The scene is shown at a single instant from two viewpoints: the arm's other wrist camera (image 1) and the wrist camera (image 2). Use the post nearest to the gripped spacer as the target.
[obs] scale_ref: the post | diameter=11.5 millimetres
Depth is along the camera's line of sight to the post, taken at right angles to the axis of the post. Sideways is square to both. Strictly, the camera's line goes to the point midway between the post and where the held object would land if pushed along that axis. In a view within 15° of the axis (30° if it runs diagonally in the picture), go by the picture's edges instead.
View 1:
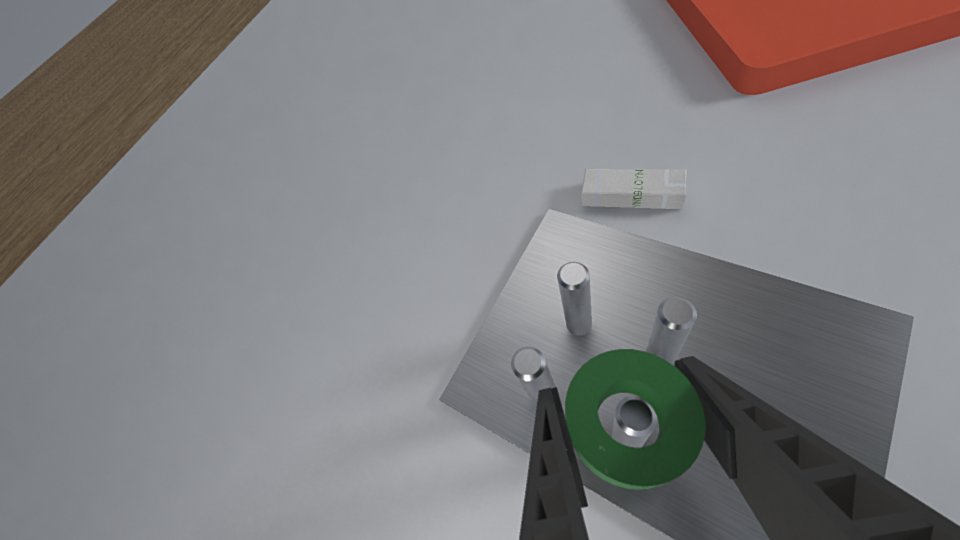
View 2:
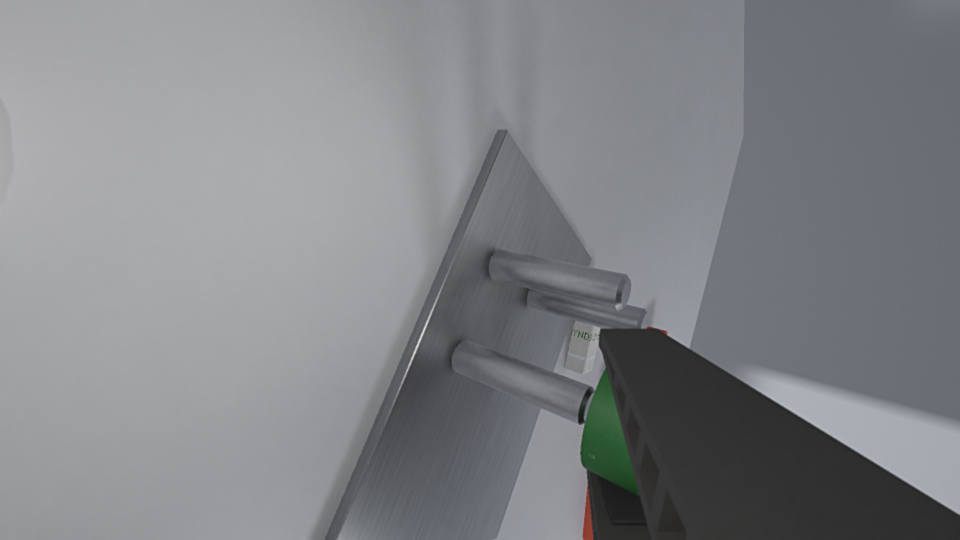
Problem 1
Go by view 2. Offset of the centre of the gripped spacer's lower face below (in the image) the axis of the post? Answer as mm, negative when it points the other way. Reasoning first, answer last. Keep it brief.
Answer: Leading end at (604, 407), post at (590, 407)
Gap along the axis ≈ 4.8 mm
Pushed straight on, it lands at (588, 401)
Its miss has a component of 4.9 px toward the top of the picture
Scale that way ≈ 3.6 px/mm
Offset = 4.9 / 3.6 = 1.4 mm
Answer: -1.4
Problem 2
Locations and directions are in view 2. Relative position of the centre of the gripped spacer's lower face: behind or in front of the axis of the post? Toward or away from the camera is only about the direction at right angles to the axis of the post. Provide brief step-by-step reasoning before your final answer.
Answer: Leading end at (604, 407), post at (590, 407)
Gap along the axis ≈ 4.8 mm
Pushed straight on, it lands at (588, 401)
Its miss has a component of 4.0 px toward the viewer
Scale that way ≈ 1.0 px/mm
Offset = 4.0 / 1.0 = 4.0 mm
Answer: In front
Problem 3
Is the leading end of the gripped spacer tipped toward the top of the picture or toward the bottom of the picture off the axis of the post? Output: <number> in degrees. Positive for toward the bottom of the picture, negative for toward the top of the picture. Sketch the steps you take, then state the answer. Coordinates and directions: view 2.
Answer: Leading end at (604, 407)
10 mm back along its center line: (642, 423)
If it were straight, that would be at (642, 422)
The difference has a component of 0.8 px toward the bottom of the picture
At about 3.94 px/mm, that's 0.8 / 3.94 = 0.2 mm
Its back end leans asin(0.2 / 10) = 1° that way, so its leading end points toward the top of the picture
Answer: -1
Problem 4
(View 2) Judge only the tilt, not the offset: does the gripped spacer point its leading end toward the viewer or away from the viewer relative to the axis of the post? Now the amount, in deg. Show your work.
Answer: If it were straight, the gripped spacer would be seen about 76° from end-on
It's seen about 78° from end-on
Its back end leans 78 - 76 = 2° away from the viewer, so its leading end points toward the viewer
Answer: Toward, 2°
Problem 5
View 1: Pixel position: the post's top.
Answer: (636, 414)
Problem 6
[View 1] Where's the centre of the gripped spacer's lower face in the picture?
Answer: (627, 422)
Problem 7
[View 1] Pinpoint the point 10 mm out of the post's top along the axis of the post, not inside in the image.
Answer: (638, 407)
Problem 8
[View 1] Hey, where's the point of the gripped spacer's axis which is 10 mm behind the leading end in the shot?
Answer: (630, 415)
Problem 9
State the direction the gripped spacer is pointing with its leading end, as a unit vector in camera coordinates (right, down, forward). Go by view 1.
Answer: [0.22, 0.50, 0.84]
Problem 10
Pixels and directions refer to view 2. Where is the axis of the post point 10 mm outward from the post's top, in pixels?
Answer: (625, 421)
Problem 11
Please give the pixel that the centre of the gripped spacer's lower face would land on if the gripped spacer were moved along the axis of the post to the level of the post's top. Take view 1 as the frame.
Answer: (626, 425)
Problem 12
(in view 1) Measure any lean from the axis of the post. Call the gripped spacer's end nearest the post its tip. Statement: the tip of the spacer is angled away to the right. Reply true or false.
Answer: false
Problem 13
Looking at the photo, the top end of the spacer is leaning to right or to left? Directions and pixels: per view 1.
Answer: right
